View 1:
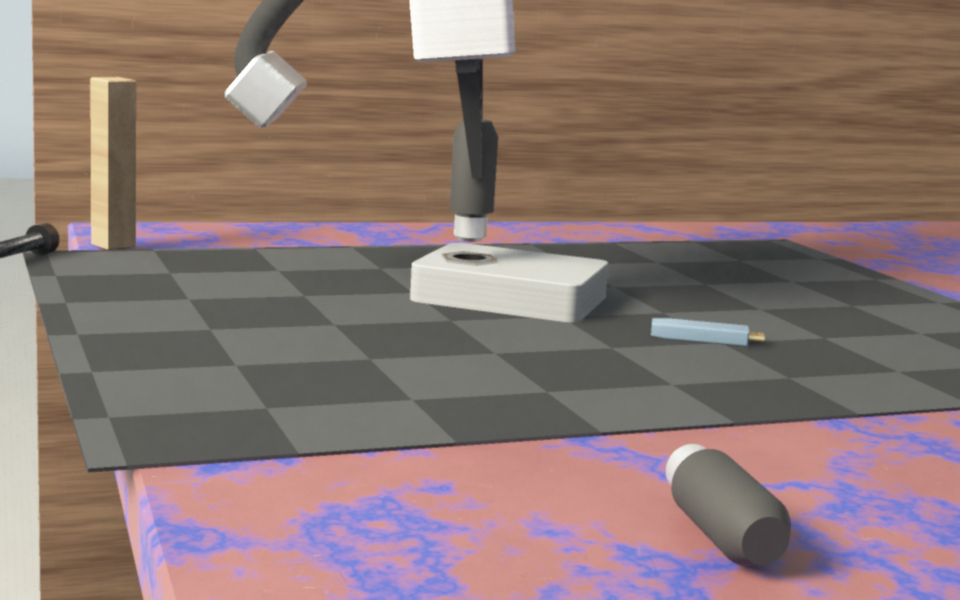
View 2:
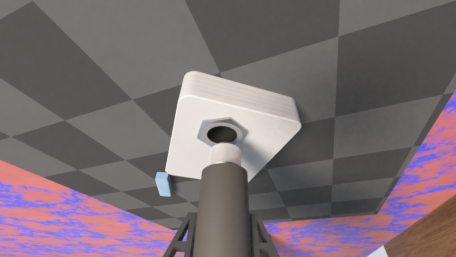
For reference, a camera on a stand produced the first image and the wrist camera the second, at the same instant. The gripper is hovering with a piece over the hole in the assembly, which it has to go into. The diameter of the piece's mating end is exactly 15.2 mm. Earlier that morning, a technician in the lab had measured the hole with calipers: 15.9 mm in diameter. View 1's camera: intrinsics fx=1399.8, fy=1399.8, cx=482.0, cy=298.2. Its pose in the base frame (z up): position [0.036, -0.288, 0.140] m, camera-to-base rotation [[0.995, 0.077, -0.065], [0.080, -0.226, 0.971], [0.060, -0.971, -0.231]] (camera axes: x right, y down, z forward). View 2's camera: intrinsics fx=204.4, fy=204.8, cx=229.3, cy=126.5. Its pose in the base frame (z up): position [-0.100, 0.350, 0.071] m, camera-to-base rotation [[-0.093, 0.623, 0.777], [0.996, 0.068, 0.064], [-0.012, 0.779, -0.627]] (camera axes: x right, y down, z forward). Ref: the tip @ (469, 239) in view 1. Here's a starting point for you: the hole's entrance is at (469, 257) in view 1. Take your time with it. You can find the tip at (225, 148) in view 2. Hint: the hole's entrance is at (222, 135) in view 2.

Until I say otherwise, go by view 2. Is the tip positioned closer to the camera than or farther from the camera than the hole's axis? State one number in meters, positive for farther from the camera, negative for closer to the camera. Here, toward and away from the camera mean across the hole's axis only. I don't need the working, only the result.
-0.0003

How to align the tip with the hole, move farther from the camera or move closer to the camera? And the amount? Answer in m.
Farther, 0.0003 m

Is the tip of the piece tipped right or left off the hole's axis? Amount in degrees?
0°
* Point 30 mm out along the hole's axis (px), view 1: (473, 193)
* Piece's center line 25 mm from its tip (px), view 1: (473, 186)
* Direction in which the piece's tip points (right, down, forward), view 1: [-0.06, 0.97, 0.23]
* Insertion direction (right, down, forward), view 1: [-0.06, 0.97, 0.23]
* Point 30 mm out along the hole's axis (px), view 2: (219, 191)
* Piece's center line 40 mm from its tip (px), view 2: (222, 238)
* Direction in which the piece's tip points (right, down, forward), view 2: [0.01, -0.78, 0.63]
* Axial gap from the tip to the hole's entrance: 0.0079 m
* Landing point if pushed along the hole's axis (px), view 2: (225, 135)
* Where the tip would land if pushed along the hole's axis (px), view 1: (468, 256)

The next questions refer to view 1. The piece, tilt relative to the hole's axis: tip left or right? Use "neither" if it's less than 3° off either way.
neither
